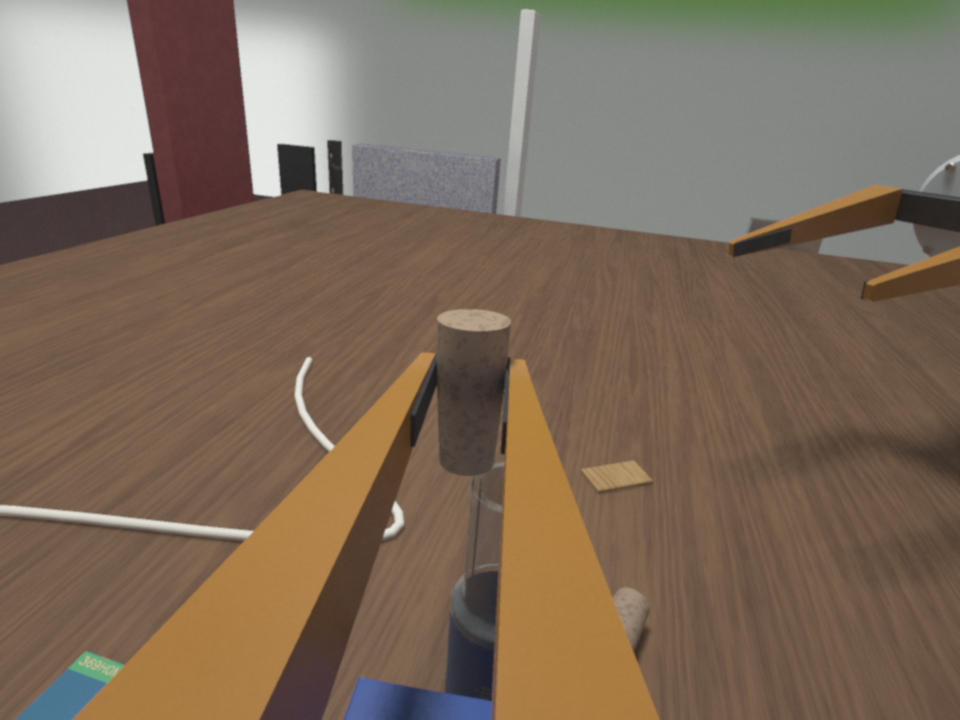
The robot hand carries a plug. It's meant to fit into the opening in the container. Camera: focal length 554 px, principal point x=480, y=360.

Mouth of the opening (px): x=512, y=485
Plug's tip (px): x=466, y=461
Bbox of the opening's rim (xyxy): [480, 466, 544, 507]
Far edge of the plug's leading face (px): x=469, y=447
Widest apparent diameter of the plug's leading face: 55 px
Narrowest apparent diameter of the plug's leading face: 29 px
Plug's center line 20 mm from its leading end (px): x=470, y=396
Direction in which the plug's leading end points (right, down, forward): [-0.05, 0.93, 0.36]
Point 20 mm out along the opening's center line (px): x=519, y=426
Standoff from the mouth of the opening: 7 mm
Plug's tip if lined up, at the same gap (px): x=514, y=466
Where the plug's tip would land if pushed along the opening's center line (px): x=465, y=480
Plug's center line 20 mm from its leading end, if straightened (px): x=471, y=399
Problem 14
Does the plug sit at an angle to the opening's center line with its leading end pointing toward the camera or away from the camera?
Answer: Toward
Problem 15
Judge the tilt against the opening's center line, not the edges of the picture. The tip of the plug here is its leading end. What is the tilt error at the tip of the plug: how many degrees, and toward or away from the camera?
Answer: 5° toward the camera
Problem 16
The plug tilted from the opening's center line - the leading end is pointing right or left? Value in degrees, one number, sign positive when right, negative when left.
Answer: 1
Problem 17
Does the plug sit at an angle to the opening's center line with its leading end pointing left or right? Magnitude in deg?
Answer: 1° right
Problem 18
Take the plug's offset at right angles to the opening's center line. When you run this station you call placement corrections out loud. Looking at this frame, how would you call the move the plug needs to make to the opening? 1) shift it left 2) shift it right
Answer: 2
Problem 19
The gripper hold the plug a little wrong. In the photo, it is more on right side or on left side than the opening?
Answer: Left side
